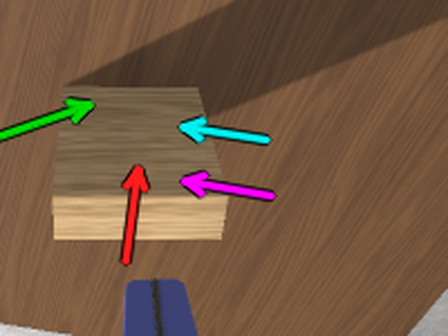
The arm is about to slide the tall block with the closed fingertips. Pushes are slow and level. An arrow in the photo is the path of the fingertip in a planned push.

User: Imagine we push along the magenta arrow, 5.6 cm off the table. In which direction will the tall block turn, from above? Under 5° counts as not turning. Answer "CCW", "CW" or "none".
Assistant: none
